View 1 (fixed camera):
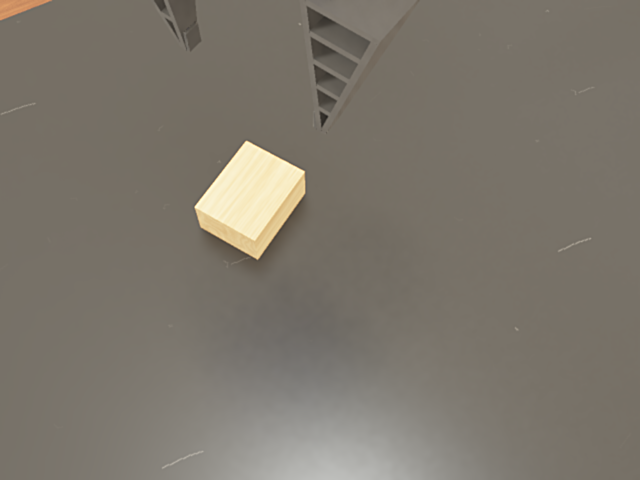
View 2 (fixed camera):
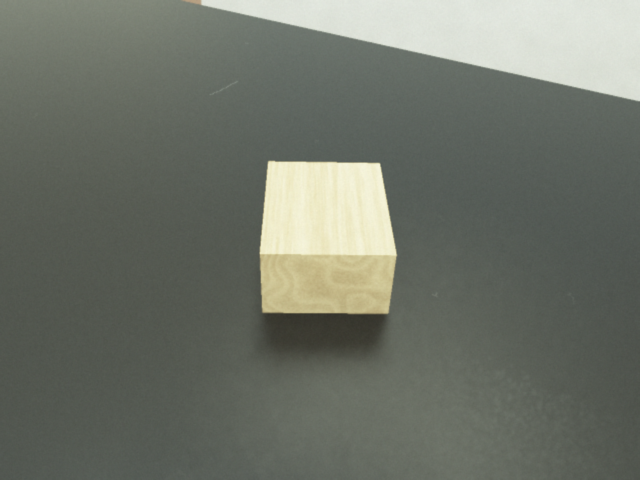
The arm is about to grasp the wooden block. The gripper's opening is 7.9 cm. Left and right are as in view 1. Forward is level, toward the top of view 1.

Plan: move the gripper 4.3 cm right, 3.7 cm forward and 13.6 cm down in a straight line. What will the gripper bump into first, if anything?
Nothing
